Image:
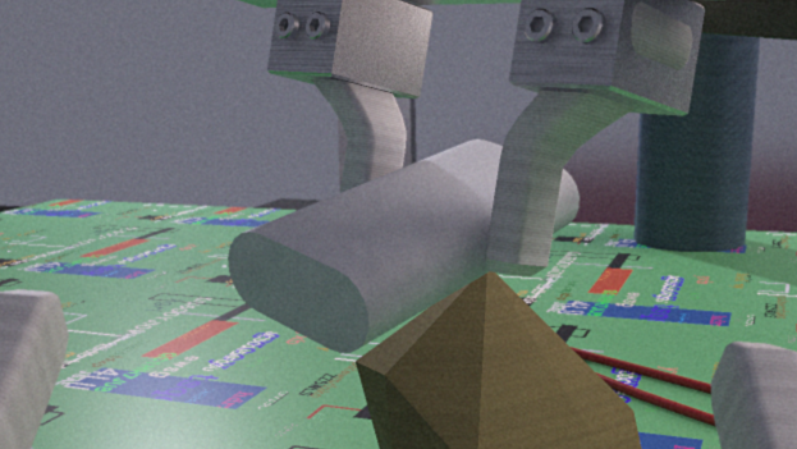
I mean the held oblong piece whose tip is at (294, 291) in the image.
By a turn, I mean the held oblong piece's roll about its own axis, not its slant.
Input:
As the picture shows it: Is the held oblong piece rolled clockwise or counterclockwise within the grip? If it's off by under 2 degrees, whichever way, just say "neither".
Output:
Clockwise
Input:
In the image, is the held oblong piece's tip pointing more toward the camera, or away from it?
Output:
Toward
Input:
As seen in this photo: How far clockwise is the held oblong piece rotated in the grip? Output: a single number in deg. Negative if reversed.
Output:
14
